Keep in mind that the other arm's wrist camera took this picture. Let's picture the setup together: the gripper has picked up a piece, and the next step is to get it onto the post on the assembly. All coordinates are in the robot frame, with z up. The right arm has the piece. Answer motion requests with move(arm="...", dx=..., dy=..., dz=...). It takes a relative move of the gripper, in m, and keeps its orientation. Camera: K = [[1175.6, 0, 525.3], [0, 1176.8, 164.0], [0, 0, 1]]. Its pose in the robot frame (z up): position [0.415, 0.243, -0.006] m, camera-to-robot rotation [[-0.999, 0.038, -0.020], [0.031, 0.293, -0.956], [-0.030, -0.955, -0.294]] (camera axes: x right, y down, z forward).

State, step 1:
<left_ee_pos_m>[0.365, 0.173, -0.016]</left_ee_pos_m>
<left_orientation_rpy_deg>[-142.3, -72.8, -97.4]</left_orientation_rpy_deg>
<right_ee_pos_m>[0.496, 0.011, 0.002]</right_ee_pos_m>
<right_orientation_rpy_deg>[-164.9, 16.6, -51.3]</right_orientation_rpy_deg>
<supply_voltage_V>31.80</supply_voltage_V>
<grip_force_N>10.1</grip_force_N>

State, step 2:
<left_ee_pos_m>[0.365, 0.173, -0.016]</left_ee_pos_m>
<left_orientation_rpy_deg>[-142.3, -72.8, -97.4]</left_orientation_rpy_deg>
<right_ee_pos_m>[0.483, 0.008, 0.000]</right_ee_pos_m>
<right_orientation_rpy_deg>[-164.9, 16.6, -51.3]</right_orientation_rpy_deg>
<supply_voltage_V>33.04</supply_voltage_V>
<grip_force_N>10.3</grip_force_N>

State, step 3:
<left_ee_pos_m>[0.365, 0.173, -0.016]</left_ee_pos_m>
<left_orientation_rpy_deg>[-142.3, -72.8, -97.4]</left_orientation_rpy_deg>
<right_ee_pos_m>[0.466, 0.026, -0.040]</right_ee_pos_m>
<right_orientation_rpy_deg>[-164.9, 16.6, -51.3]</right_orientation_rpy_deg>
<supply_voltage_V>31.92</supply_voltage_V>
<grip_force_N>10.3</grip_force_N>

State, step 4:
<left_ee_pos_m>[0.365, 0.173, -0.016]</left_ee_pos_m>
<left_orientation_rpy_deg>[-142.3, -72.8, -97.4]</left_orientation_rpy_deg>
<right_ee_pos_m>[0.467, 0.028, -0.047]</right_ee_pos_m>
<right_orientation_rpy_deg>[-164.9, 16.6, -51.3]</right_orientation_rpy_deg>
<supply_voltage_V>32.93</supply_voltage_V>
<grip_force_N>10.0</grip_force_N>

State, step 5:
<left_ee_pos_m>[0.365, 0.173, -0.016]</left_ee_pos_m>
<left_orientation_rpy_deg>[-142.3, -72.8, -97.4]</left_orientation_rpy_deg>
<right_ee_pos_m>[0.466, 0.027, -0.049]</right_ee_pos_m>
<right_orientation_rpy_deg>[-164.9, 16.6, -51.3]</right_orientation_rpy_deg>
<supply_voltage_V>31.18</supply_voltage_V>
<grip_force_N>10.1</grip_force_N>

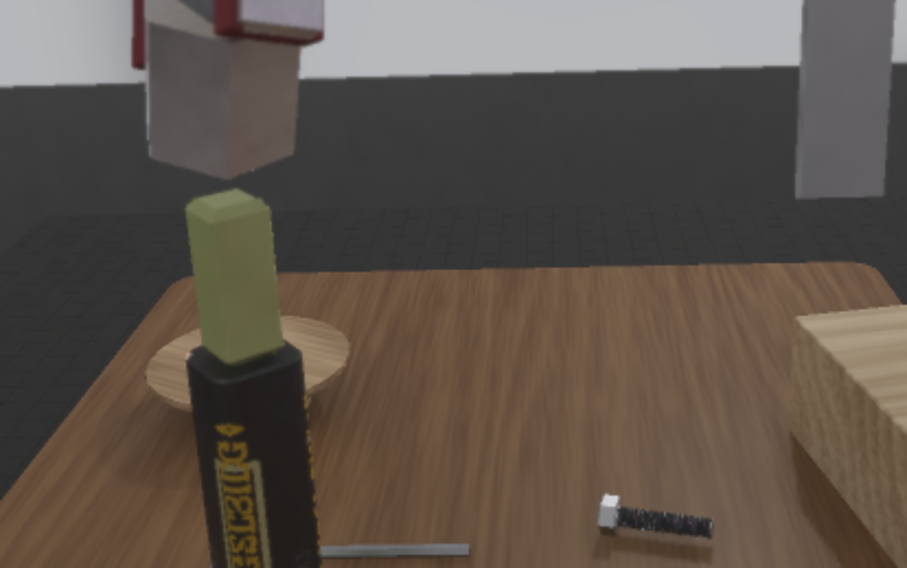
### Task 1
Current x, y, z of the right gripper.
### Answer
[0.466, 0.027, -0.049]
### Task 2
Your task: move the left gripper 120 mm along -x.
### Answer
move(arm="left", dx=-0.120, dy=0.000, dz=0.000)
